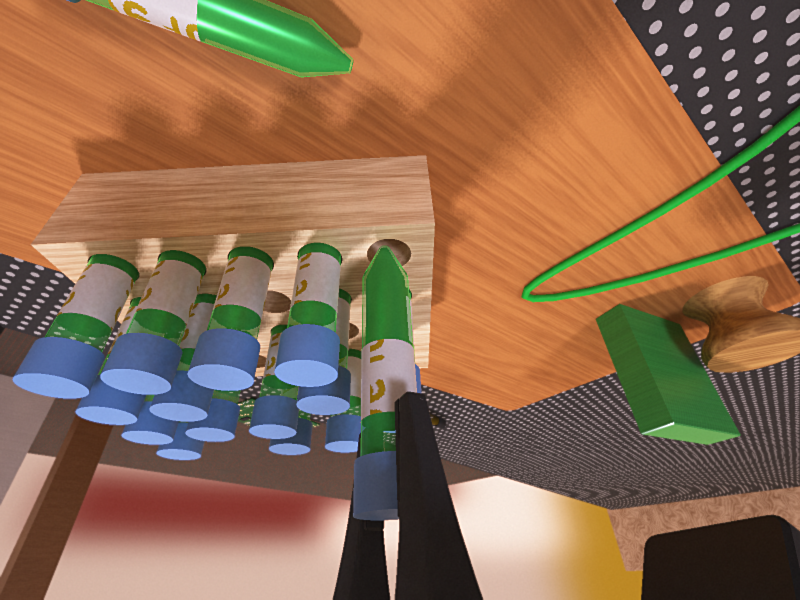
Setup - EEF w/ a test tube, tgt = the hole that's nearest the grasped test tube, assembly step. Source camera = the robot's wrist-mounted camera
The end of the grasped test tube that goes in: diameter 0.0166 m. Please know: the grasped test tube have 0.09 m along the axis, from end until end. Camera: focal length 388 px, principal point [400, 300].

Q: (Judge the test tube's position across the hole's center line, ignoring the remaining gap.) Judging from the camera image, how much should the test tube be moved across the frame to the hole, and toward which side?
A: 1.8 mm toward the right
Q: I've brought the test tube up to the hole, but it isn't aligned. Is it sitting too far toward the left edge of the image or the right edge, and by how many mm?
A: The left edge, 1.8 mm
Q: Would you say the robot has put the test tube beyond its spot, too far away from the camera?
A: No
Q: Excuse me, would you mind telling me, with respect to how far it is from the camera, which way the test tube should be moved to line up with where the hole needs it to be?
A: Farther from the camera
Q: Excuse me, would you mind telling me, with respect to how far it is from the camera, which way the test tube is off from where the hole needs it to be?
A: Too near the camera
